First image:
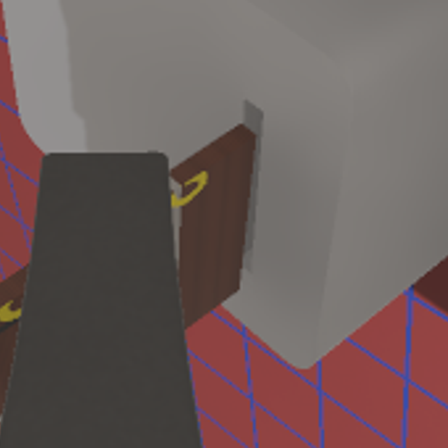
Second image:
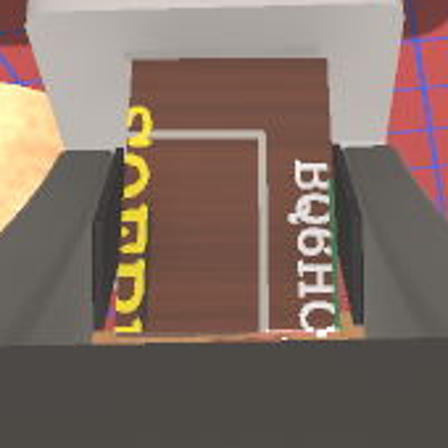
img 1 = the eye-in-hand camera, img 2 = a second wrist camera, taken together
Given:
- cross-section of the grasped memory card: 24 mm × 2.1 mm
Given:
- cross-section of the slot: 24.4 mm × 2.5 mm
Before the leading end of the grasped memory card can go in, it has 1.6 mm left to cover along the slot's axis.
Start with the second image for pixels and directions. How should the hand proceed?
Move the grasped memory card 1.0 mm left and 0.8 mm farther from the camera. Then slide it straight in.
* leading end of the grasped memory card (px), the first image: [241, 212]
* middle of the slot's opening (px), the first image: [248, 192]
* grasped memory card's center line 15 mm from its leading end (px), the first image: [128, 291]
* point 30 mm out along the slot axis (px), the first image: [12, 360]
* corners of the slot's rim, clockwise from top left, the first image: [244, 97], [263, 111], [251, 273], [235, 260]
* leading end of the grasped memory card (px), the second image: [229, 61]
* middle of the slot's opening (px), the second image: [221, 53]
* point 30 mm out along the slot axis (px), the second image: [222, 301]
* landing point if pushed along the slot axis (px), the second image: [229, 50]
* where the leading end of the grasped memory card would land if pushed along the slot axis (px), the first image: [253, 203]
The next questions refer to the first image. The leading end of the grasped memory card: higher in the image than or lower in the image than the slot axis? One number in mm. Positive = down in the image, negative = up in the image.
+1.2
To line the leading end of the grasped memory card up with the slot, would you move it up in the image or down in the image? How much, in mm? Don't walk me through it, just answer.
1.2 mm up
